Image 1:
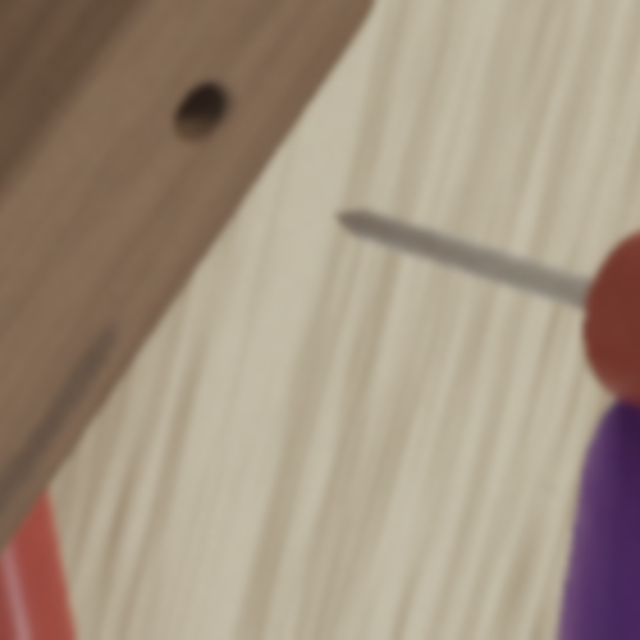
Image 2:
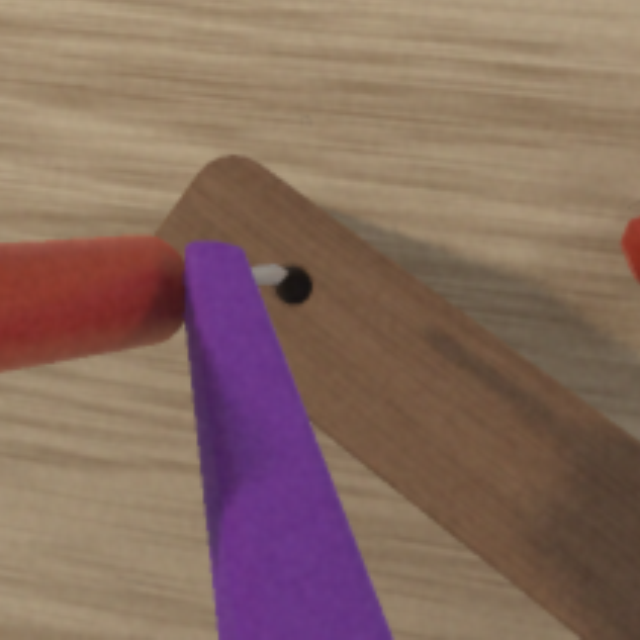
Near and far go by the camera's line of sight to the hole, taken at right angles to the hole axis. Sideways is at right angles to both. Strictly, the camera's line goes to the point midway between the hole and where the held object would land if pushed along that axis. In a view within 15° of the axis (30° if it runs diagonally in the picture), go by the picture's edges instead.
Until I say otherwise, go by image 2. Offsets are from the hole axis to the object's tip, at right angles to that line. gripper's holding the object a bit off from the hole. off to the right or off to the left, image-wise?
to the right
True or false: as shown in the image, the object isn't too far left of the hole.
True
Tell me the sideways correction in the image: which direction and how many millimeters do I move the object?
Left, 0.9 mm
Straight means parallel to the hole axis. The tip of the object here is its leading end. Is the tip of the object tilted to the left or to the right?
The tip is tilted to the right.
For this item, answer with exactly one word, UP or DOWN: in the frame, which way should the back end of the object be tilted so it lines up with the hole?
UP
